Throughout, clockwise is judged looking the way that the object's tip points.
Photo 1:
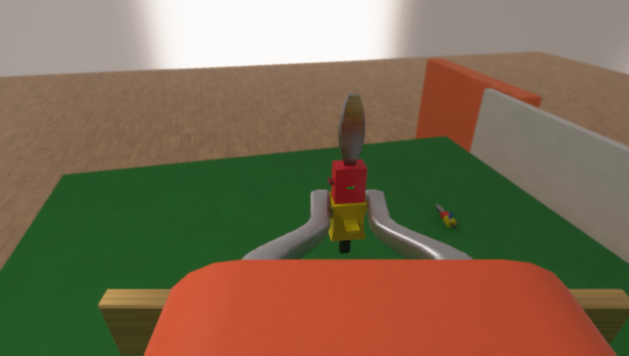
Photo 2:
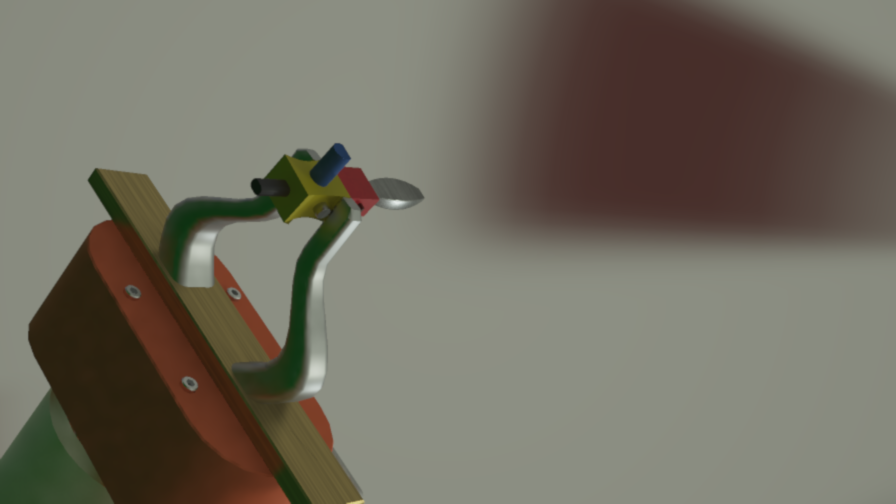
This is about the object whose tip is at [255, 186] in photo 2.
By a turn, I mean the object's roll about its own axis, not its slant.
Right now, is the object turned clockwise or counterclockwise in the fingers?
Counterclockwise
